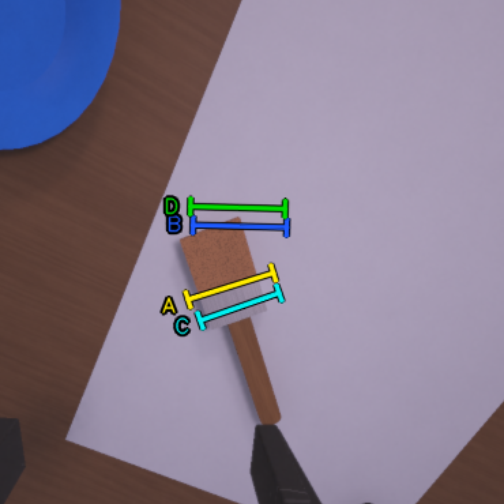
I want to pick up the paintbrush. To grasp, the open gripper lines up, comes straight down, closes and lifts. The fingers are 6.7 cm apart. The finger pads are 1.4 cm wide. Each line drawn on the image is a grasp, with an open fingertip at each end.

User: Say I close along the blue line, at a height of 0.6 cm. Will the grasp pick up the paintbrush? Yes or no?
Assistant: No
